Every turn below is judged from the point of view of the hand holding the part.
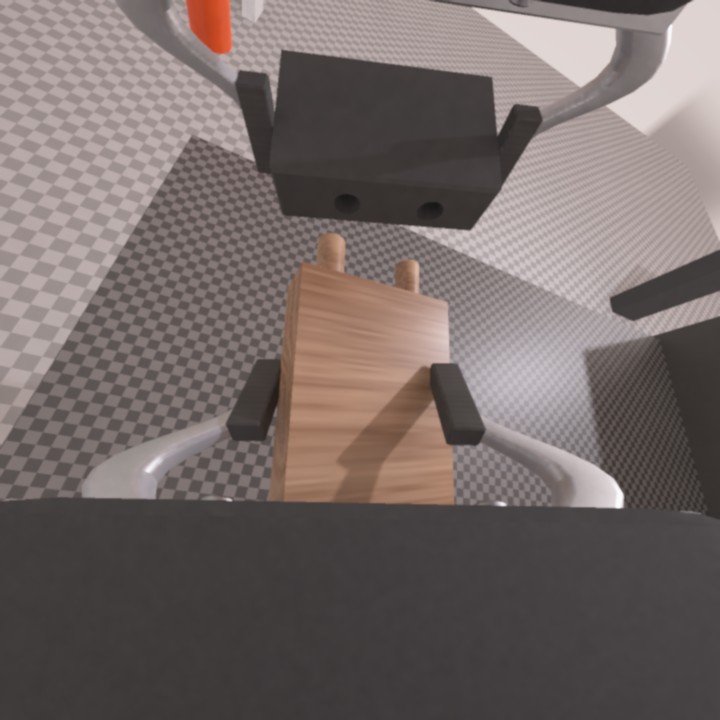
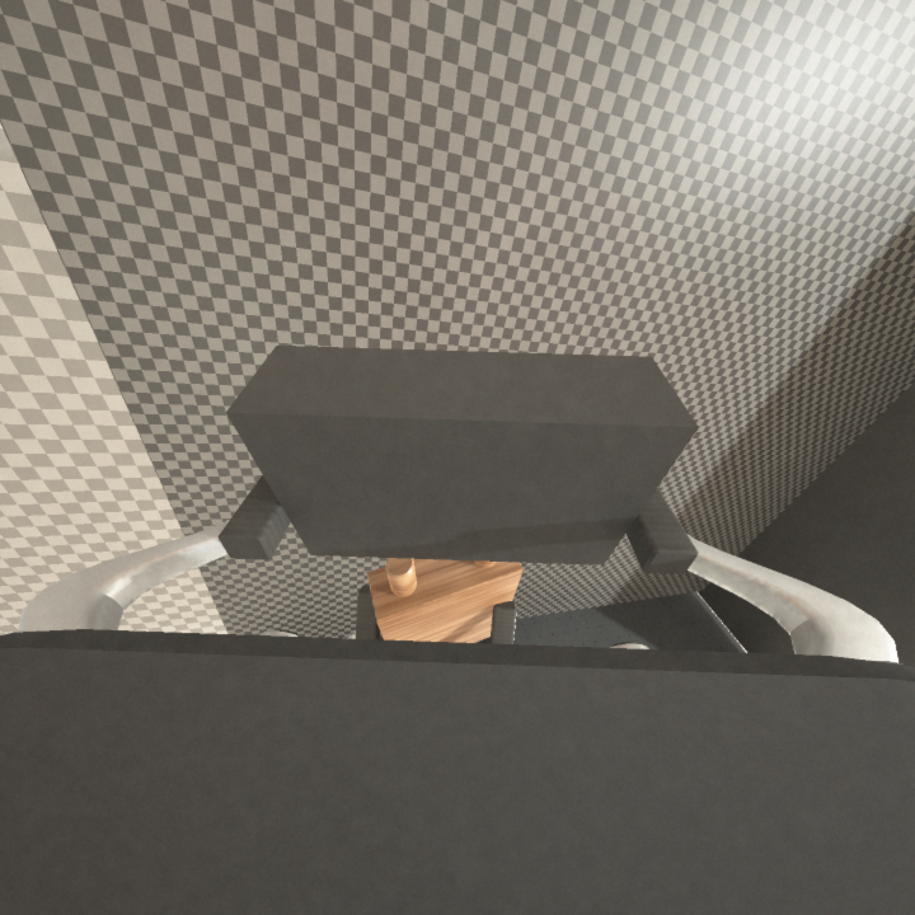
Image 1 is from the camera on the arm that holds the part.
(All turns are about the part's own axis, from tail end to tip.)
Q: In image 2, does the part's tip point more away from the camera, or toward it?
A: Toward
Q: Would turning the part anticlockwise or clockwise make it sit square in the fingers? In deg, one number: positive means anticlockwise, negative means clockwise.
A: 26.4
